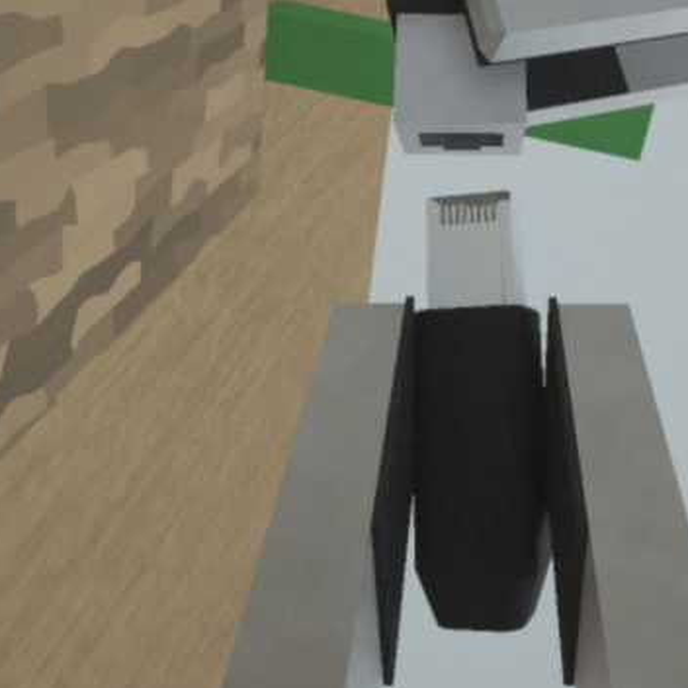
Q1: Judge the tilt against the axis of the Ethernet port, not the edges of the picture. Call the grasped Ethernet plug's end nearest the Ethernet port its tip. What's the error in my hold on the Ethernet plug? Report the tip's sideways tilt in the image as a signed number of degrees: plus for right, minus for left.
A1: -2°
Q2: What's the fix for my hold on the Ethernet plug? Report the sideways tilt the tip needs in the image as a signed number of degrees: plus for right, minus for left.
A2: 2°
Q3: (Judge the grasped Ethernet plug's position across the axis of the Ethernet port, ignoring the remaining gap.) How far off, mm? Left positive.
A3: -2 mm
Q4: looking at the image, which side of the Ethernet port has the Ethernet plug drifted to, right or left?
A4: right
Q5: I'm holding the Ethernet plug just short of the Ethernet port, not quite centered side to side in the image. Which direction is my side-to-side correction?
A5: Leftward.
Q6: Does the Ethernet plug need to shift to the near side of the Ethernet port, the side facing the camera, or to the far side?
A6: far
